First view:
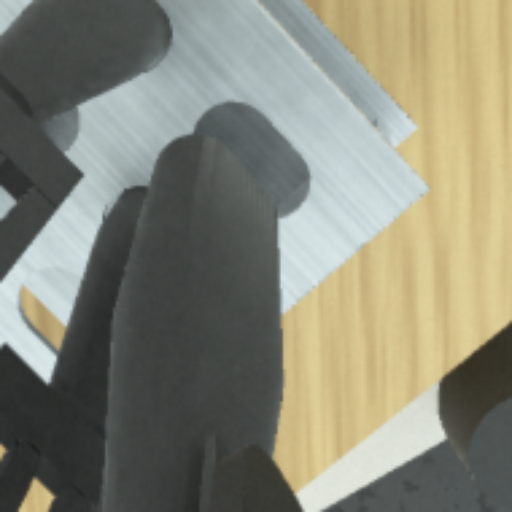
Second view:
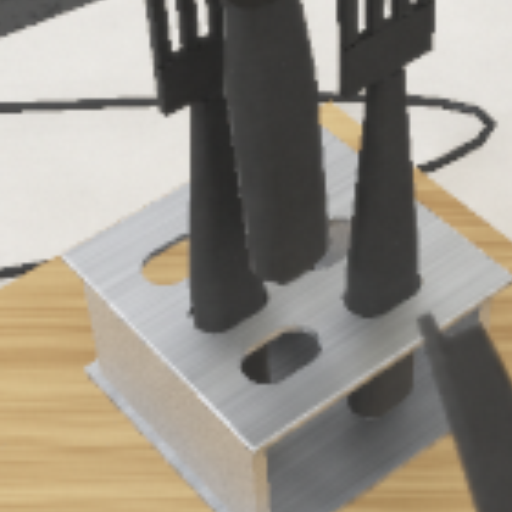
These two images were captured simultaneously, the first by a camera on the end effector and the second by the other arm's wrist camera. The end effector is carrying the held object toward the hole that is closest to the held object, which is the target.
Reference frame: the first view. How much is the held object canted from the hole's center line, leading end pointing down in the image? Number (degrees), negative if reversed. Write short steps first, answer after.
Leading end at (217, 185)
50 mm back along its center line: (194, 395)
If it were straight, that would be at (144, 370)
The difference has a component of 24.2 px down in the image
At about 13.32 px/mm, that's 24.2 / 13.32 = 1.8 mm
Its back end leans asin(1.8 / 50) = 2° that way, so its leading end points up in the image
Answer: -2
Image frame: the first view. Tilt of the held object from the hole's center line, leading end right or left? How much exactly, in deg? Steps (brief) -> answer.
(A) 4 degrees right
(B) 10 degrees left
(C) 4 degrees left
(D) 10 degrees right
Leading end at (217, 185)
50 mm back along its center line: (194, 395)
If it were straight, that would be at (144, 370)
The difference has a component of 49.0 px right
At about 14.36 px/mm, that's 49.0 / 14.36 = 3.4 mm
Its back end leans asin(3.4 / 50) = 4° that way, so its leading end points left
Answer: C
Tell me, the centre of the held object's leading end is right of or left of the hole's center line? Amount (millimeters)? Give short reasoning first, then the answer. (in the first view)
Leading end at (217, 185), hole at (251, 161)
Gap along the axis ≈ 20.9 mm
Pushed straight in, it lands at (235, 140)
Its miss has a component of 15.9 px left
Scale that way ≈ 8.37 px/mm
Offset = 15.9 / 8.37 = 1.9 mm
Answer: 1.9 mm left
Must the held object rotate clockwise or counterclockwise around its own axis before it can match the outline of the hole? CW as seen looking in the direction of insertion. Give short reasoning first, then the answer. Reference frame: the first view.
Across its leading end, its midline runs from (189, 154) to (245, 215)
Matched to the hole, that would run from (188, 155) to (246, 214)
So it's rolled about 2° clockwise
Answer: counterclockwise
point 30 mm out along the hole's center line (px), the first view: (227, 233)
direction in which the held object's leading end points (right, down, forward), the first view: [0.00, -0.35, 0.94]
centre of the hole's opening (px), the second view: (280, 354)
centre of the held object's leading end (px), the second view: (292, 267)
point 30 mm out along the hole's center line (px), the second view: (274, 238)
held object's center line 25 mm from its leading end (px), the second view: (280, 168)
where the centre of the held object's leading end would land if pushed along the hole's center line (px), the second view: (295, 346)
